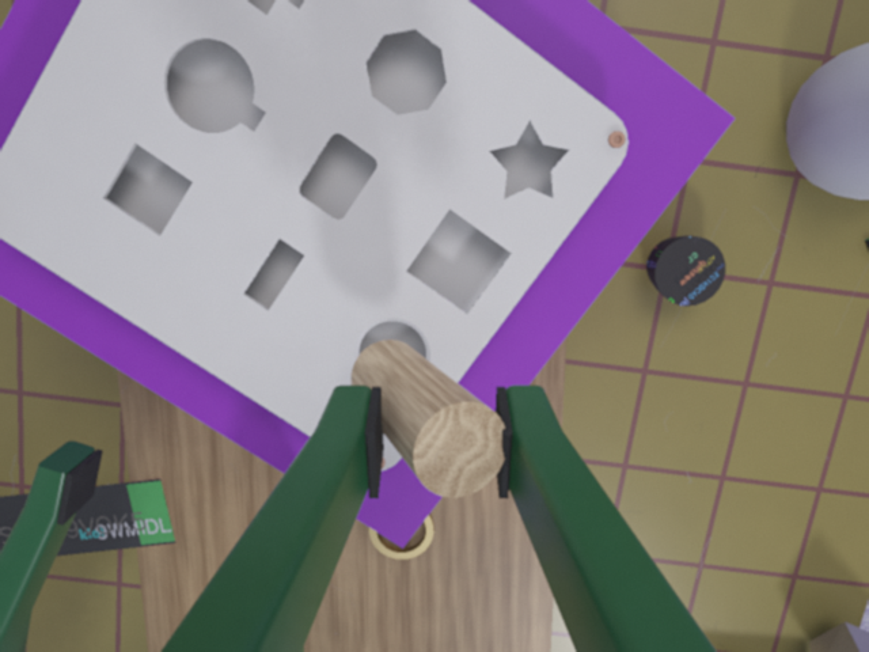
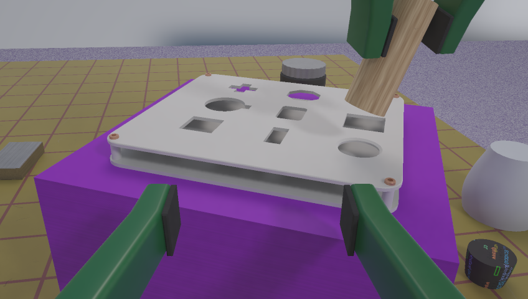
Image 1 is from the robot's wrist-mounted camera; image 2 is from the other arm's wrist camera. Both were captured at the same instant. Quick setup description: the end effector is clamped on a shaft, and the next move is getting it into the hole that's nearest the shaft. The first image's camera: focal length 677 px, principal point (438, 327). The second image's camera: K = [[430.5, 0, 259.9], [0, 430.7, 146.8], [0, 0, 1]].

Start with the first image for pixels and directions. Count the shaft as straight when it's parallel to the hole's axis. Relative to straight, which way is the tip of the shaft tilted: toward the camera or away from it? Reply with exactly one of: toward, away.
away
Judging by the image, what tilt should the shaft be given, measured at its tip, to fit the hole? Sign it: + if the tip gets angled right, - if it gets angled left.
20°
